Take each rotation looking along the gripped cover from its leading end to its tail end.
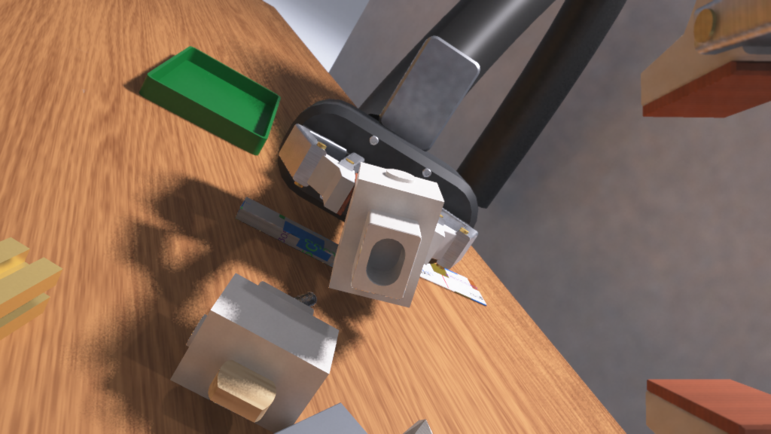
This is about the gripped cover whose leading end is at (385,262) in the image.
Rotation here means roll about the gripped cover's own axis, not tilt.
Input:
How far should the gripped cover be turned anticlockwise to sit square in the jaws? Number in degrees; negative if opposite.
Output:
-16
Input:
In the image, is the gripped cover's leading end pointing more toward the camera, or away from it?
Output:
Toward
